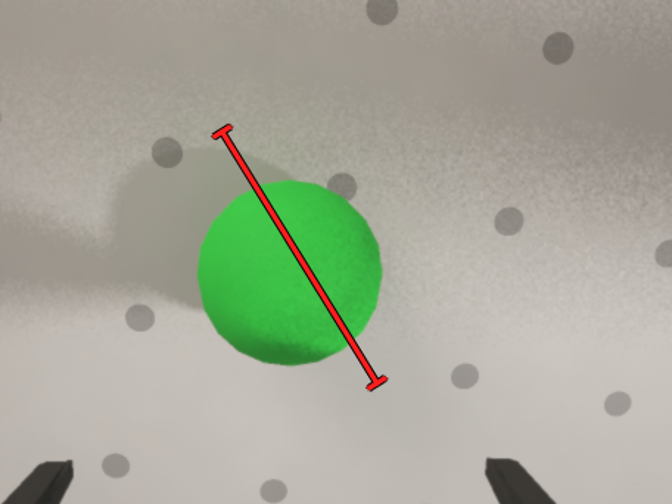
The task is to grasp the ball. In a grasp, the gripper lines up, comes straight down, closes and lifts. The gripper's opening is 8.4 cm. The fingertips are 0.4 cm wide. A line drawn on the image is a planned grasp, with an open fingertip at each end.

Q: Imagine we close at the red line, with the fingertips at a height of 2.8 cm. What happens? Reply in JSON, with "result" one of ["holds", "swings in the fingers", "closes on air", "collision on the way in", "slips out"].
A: {"result": "holds"}
